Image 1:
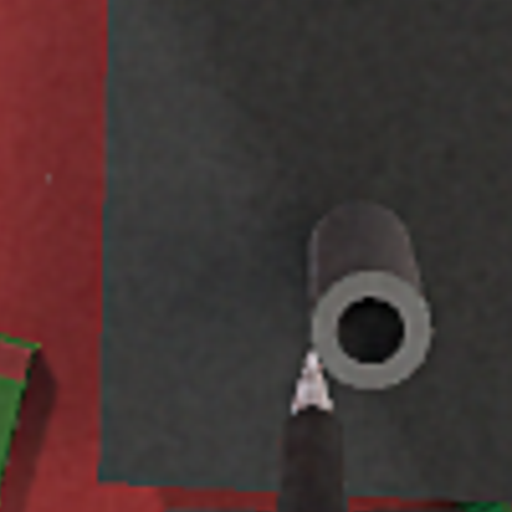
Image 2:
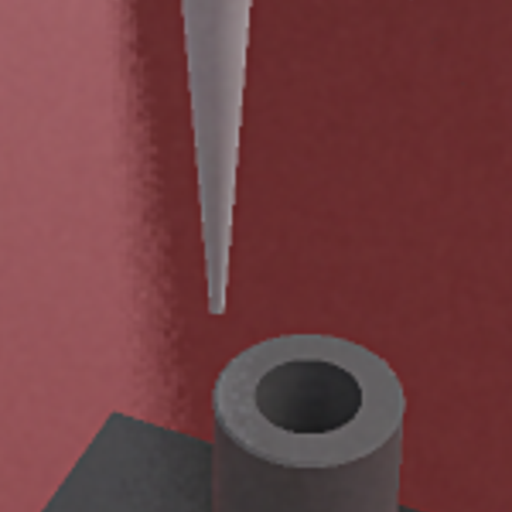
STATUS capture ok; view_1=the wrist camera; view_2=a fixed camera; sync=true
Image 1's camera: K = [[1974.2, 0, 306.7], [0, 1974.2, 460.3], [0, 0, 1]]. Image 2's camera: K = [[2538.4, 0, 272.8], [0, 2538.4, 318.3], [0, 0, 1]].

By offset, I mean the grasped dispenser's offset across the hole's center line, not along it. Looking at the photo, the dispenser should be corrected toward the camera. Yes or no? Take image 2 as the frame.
Yes
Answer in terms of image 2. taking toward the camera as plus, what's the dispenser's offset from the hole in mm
-1.8 mm
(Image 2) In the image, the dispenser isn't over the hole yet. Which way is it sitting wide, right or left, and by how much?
Left, 8.8 mm
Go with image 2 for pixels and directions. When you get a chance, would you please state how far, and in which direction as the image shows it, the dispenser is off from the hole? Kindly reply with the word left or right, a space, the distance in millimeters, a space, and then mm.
left 8.8 mm
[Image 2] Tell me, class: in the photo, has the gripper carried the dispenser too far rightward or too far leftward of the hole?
It has carried it too far leftward.
